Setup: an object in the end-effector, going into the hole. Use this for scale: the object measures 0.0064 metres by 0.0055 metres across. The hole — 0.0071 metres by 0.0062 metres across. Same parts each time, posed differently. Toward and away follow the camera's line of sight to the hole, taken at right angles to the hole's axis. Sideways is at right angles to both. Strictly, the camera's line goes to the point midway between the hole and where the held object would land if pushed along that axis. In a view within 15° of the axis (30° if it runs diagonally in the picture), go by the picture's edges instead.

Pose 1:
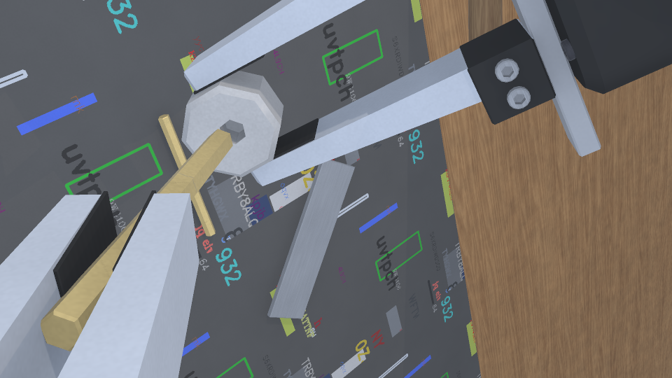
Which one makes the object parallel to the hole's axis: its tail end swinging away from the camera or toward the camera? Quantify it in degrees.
away, 4°
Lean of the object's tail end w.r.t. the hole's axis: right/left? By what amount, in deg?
left, 8°
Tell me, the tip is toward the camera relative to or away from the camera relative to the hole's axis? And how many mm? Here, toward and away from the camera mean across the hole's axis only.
toward, 1.1 mm
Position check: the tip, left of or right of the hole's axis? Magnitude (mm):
left, 2.0 mm
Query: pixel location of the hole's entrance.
(232, 132)
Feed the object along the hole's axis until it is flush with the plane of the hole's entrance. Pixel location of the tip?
(226, 126)
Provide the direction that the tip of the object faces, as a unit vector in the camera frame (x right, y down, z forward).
[0.07, -0.38, 0.92]

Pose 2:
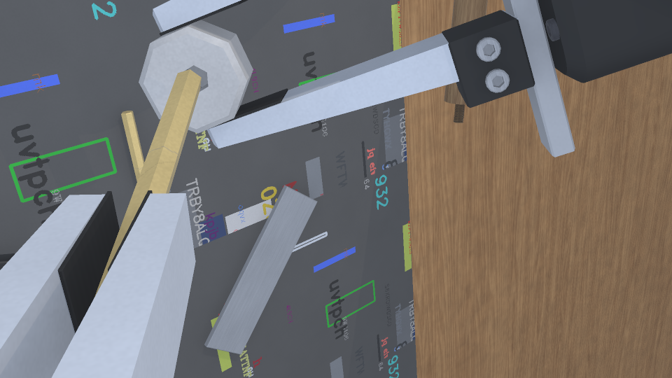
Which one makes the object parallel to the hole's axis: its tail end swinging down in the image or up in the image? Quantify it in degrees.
up, 18°
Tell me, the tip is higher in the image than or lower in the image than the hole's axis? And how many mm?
higher, 1.2 mm
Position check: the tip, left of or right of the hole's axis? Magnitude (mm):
0.0 mm
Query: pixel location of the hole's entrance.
(195, 79)
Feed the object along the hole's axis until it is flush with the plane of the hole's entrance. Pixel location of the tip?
(194, 74)
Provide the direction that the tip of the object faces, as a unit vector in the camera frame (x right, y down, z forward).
[-0.02, -0.64, 0.77]

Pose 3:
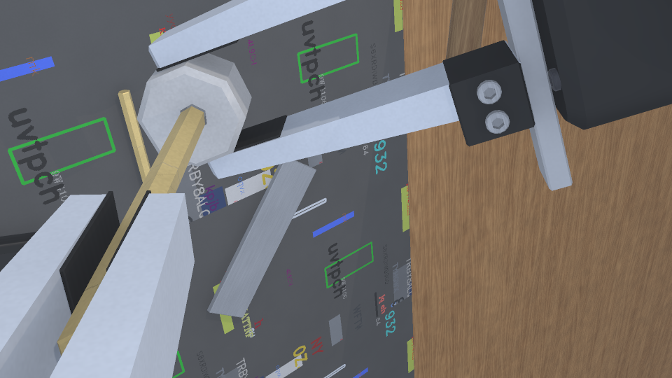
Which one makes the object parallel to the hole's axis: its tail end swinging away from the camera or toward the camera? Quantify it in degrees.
0°
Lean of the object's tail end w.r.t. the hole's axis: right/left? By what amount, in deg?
0°
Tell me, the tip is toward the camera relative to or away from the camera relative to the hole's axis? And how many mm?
0.0 mm
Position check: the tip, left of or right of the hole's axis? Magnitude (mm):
0.0 mm
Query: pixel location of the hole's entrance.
(193, 117)
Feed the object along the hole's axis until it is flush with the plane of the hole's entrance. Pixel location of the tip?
(193, 117)
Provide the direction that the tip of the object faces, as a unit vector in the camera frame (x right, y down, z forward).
[-0.03, -0.48, 0.88]

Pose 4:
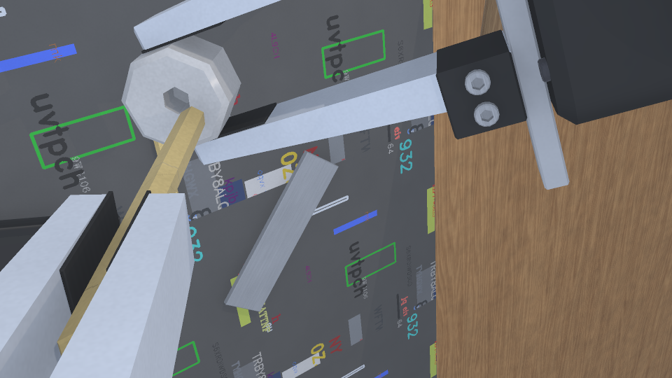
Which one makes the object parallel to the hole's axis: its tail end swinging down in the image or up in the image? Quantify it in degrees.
0°
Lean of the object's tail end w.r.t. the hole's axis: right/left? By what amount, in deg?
right, 5°
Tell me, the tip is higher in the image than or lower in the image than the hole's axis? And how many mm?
lower, 4.2 mm
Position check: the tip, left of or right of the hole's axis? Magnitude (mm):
right, 3.8 mm
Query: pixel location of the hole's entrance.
(176, 100)
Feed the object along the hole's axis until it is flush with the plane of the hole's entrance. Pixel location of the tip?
(193, 117)
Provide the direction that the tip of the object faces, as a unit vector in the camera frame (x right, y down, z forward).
[-0.03, -0.48, 0.88]

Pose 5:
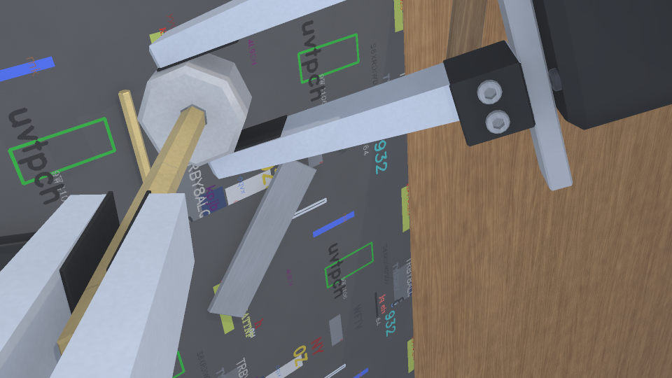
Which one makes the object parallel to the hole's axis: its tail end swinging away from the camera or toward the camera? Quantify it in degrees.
0°
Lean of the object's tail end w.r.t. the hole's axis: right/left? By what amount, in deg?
0°
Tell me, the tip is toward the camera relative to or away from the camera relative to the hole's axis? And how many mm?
0.0 mm
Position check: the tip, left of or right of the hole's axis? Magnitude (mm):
0.0 mm
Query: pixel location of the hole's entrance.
(193, 117)
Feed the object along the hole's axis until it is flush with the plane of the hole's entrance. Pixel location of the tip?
(193, 117)
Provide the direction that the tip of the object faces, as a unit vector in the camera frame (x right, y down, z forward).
[-0.03, -0.48, 0.88]

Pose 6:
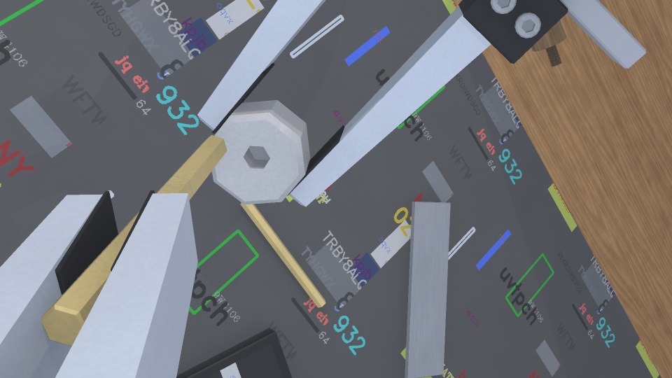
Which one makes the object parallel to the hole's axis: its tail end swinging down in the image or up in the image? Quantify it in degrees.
0°
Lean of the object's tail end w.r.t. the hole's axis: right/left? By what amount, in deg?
0°
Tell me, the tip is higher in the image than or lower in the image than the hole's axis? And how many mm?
higher, 4.8 mm
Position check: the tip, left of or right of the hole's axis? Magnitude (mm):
left, 9.1 mm
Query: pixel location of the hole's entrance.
(256, 157)
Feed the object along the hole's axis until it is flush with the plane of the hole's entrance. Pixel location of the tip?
(221, 139)
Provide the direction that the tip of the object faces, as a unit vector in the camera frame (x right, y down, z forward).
[0.05, -0.35, 0.94]

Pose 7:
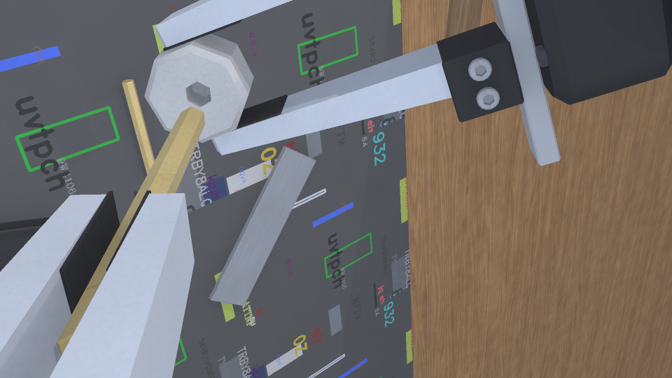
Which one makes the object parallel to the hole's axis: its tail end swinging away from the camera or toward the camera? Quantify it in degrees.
0°
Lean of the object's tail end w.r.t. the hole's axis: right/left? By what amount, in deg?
0°
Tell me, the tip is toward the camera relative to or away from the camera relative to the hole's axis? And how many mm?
away, 2.0 mm
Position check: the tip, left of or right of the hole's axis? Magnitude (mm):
right, 1.4 mm
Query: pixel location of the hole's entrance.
(198, 94)
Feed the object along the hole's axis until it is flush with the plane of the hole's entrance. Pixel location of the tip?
(200, 103)
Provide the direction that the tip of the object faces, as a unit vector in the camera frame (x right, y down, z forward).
[-0.03, -0.48, 0.88]

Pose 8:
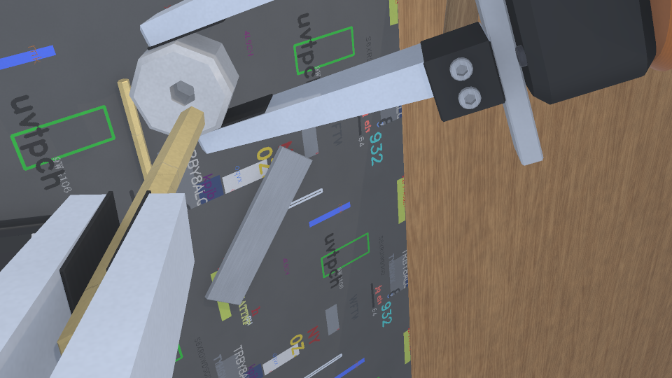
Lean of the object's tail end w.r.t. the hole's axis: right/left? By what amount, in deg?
0°
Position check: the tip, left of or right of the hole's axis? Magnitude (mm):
right, 5.2 mm
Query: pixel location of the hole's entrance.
(182, 93)
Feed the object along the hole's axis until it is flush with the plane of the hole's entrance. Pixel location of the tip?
(201, 101)
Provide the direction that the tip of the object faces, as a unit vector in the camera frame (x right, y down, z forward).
[-0.03, -0.48, 0.88]
